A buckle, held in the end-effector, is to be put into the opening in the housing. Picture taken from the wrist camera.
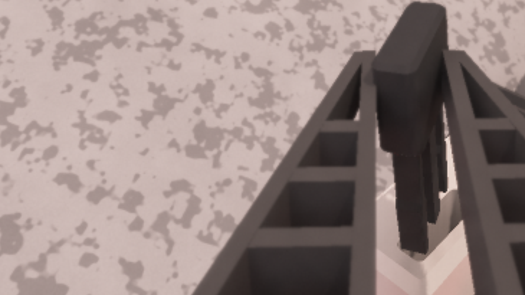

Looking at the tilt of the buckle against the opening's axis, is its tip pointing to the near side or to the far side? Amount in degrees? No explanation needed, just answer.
far side, 3.3 degrees
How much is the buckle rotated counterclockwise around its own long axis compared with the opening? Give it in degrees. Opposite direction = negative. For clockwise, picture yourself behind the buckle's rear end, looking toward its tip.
21.4
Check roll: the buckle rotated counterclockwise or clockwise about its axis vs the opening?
counterclockwise
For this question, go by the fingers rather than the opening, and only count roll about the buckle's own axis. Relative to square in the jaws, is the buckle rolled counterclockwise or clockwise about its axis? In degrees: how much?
clockwise, 20.4 degrees
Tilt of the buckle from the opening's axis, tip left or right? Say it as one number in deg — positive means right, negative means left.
4.5
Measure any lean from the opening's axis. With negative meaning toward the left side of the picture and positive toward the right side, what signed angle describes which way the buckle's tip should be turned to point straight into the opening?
-4.5°
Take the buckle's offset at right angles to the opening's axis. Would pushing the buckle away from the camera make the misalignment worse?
No
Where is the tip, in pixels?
[425, 215]
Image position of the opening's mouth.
[438, 222]
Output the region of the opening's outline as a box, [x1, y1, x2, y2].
[397, 189, 476, 261]
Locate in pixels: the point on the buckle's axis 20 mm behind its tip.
[419, 138]
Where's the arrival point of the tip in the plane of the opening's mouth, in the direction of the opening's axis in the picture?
[425, 226]
